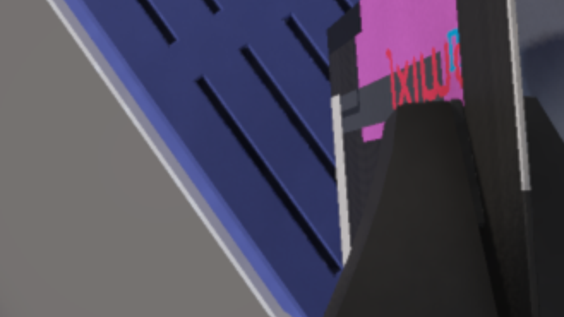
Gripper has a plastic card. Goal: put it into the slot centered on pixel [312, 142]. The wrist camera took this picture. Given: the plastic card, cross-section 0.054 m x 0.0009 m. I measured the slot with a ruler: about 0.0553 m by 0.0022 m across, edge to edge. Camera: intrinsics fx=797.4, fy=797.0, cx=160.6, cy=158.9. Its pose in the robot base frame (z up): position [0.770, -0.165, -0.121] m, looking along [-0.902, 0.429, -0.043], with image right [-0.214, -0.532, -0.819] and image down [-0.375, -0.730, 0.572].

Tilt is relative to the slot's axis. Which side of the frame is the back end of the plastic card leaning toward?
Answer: Right
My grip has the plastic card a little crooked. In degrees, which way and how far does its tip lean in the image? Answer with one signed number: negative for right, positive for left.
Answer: 2°
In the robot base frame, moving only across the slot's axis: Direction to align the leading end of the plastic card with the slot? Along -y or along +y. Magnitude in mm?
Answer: +y, 4.6 mm
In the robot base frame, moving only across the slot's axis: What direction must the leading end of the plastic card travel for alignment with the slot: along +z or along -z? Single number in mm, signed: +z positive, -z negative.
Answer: 0.2
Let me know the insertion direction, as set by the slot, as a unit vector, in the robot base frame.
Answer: [-0.94, 0.35, 0.00]
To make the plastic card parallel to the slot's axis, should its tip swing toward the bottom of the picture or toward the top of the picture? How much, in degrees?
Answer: down, 4°
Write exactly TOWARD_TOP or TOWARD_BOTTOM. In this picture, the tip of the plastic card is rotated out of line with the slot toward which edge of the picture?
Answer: TOWARD_TOP
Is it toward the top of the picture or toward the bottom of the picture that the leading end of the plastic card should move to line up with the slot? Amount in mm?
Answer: up, 3.9 mm
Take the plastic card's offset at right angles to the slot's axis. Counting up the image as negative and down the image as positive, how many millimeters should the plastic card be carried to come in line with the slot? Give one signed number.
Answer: -3.9 mm
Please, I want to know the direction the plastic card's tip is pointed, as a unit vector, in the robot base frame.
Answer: [-0.91, 0.41, -0.02]
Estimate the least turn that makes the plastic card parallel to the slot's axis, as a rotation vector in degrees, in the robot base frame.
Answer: [0, 1, 4]
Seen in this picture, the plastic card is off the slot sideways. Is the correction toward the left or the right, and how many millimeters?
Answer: Toward the left, 2.9 mm
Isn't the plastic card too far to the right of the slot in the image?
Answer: Yes
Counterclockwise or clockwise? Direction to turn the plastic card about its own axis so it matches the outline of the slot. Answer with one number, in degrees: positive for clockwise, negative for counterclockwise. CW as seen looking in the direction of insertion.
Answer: -31
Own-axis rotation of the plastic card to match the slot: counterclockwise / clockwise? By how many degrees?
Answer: counterclockwise, 31°
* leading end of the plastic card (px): (337, 153)
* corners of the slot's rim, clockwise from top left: (240, 51), (248, 45), (386, 236), (379, 242)
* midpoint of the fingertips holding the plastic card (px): (456, 106)
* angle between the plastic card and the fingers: 74°
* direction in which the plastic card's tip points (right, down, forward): [-0.01, 0.03, 1.00]
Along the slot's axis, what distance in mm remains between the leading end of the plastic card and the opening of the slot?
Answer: Can't tell exactly from nearly end-on: roughly 2 to 22 mm. A side view would help.
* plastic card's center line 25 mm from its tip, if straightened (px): (365, 139)
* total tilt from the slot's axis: 4°
